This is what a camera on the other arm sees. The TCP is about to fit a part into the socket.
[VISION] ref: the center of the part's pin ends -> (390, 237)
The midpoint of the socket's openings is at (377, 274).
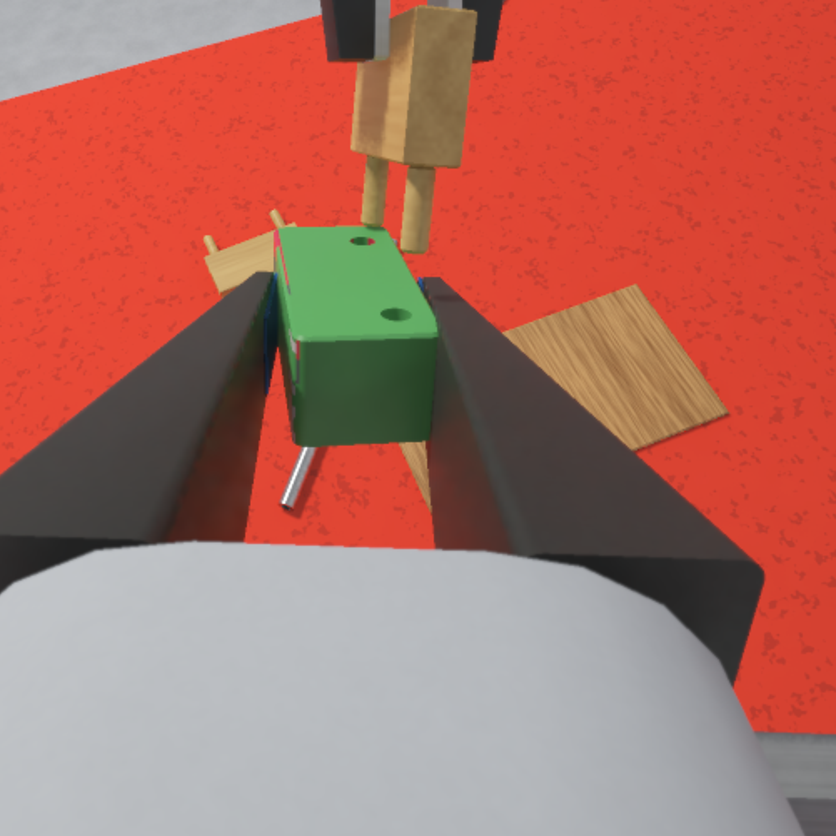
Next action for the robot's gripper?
Tilt the part's tail end 2 degrees left and 12 degrees closer to the camera, pivoting on its leading end. Shift the part 2.0 mm left and 8.7 mm closer to the camera. Then push it straight in.
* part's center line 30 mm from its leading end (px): (406, 61)
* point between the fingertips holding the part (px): (408, 61)
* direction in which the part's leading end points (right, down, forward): [-0.08, 0.97, 0.23]
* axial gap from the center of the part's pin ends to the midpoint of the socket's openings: 3.6 mm
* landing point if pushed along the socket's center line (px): (389, 256)
